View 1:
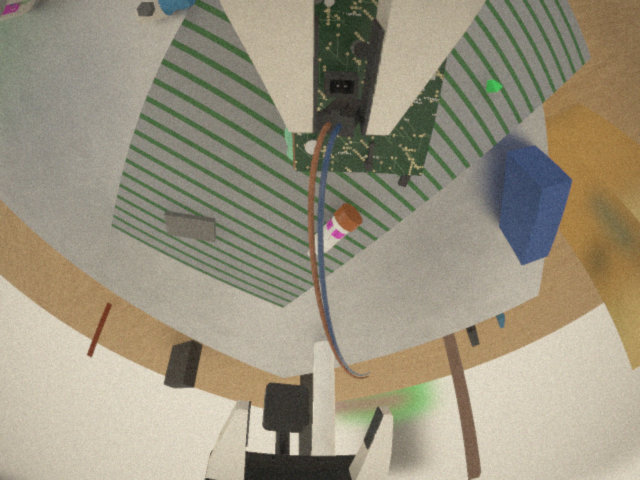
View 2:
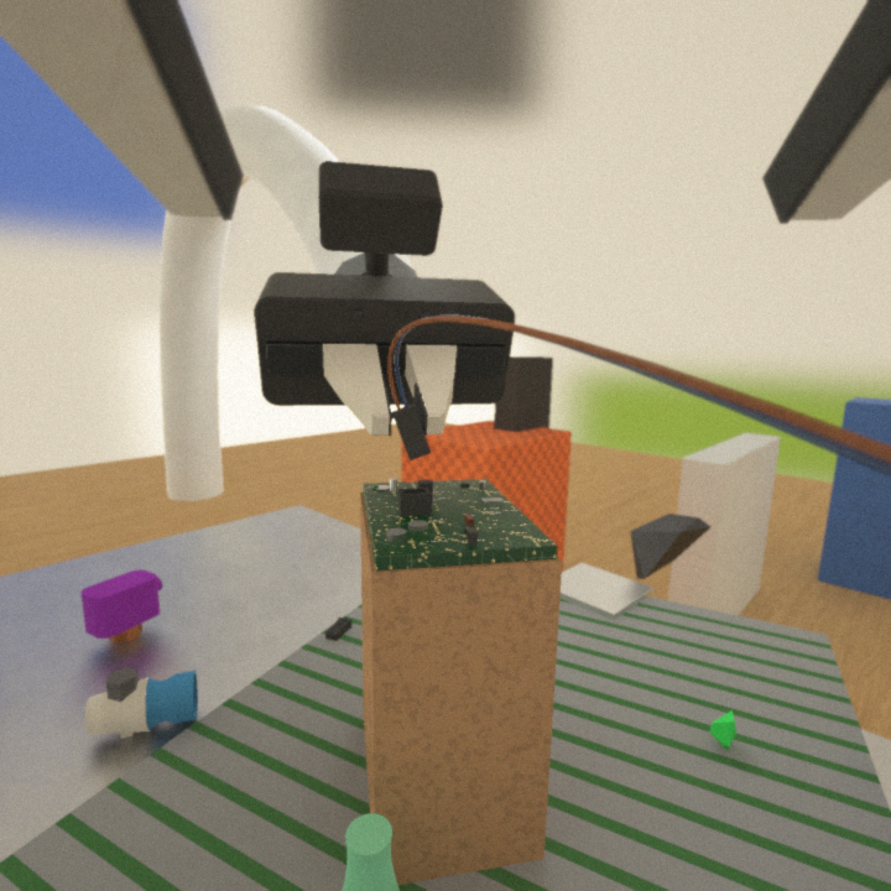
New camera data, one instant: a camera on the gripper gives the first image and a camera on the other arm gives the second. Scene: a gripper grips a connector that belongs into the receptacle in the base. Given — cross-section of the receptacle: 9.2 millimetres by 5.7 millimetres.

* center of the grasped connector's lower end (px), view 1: (351, 105)
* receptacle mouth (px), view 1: (342, 86)
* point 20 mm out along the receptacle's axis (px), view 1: (348, 100)
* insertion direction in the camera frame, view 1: [0.01, -0.71, 0.70]
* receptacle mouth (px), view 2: (414, 491)
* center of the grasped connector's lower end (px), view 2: (420, 455)
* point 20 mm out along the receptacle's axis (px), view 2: (414, 443)
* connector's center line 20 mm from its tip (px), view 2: (403, 409)
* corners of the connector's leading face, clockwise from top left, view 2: (408, 458), (429, 450), (431, 453), (410, 461)
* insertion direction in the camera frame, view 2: [-0.02, 0.98, 0.19]
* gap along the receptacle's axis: 15.6 mm
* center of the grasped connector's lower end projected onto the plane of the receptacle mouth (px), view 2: (419, 492)
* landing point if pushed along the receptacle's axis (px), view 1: (346, 94)
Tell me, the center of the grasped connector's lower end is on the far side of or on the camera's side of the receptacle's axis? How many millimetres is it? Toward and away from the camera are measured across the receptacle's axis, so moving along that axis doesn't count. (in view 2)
camera's side, 2.7 mm
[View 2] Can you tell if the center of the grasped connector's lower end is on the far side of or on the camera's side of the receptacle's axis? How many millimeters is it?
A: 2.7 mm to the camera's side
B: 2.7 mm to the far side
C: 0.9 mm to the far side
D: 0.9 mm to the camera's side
A
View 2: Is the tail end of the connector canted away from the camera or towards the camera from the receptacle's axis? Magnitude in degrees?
towards, 4.2°
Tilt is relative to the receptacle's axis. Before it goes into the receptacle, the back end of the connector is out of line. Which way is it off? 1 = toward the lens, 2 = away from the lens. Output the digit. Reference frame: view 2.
1
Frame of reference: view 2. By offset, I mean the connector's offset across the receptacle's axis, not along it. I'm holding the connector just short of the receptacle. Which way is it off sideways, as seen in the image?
Right.
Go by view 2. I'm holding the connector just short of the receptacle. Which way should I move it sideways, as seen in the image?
Left.
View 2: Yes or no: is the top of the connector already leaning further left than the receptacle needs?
yes
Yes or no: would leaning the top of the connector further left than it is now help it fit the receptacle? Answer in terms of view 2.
no
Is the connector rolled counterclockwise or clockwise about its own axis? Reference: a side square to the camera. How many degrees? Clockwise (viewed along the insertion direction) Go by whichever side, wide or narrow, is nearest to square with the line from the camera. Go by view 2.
counterclockwise, 3.6°
